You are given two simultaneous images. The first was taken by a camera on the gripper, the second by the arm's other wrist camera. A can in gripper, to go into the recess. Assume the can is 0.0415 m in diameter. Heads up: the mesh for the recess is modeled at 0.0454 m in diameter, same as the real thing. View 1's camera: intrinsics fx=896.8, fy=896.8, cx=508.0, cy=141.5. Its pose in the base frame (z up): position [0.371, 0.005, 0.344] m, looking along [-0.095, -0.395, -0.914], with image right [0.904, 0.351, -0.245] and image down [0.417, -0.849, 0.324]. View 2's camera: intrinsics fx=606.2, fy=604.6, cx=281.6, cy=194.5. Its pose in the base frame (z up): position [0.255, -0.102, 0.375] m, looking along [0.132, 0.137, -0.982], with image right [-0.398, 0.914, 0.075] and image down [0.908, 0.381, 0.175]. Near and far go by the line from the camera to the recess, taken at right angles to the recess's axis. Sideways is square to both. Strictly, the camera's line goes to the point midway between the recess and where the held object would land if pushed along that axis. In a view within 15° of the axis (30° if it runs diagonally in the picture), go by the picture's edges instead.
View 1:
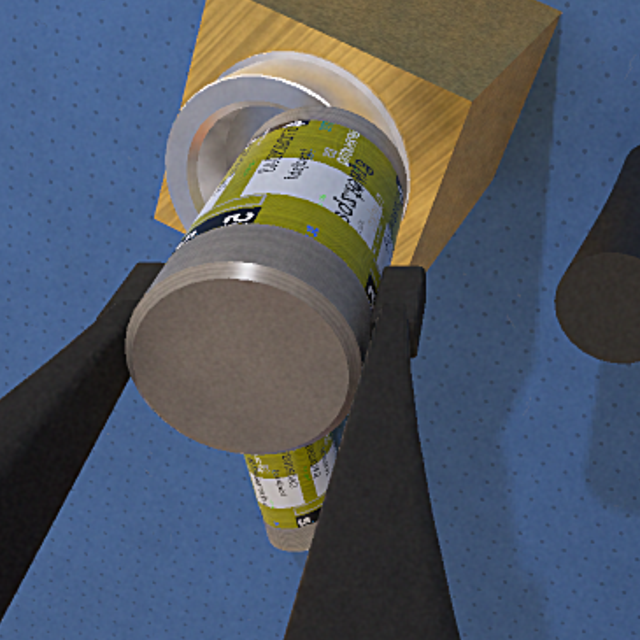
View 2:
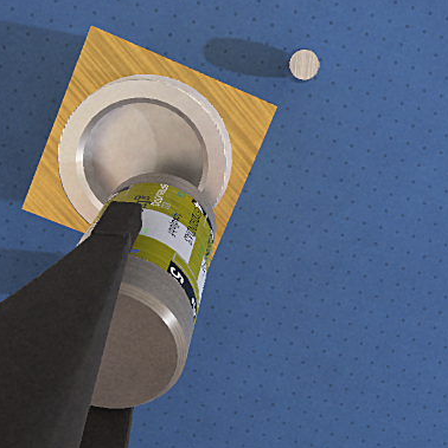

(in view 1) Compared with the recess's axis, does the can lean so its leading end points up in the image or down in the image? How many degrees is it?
Up, 12°

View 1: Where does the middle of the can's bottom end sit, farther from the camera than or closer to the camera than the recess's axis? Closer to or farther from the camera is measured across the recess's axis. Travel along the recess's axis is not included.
Closer

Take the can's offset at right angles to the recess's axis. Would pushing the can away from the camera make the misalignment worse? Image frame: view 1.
No

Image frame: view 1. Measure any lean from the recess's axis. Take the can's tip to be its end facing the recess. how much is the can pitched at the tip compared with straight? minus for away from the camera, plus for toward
-8°

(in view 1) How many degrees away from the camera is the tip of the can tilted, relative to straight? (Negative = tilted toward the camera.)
8°

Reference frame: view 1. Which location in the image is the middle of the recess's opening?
(268, 189)

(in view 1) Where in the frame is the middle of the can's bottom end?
(326, 179)

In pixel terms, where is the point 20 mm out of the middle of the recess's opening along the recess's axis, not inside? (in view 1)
(229, 219)

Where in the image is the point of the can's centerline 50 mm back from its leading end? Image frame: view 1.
(277, 288)

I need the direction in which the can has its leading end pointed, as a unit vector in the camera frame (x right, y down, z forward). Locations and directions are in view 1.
[0.01, -0.40, 0.92]

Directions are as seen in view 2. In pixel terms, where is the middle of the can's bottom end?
(161, 222)

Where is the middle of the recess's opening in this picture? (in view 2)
(142, 163)

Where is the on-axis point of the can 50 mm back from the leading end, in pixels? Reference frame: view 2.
(128, 296)

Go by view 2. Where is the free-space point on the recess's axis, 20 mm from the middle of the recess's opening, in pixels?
(134, 170)

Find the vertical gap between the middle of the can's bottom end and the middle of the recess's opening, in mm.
8.0 mm

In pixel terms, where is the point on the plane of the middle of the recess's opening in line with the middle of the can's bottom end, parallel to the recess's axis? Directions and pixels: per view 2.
(163, 217)

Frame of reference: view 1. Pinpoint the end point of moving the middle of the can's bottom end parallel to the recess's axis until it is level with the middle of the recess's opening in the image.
(339, 168)
